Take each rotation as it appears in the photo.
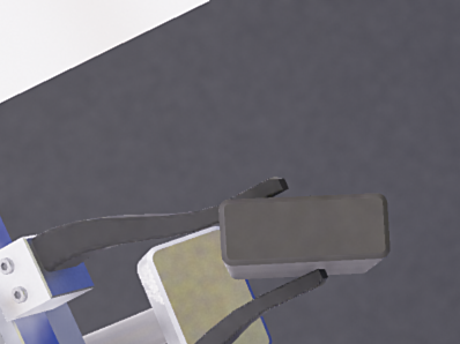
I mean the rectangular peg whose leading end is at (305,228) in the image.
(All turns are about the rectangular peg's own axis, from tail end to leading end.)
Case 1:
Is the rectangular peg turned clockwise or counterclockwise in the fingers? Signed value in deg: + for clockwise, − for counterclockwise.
21
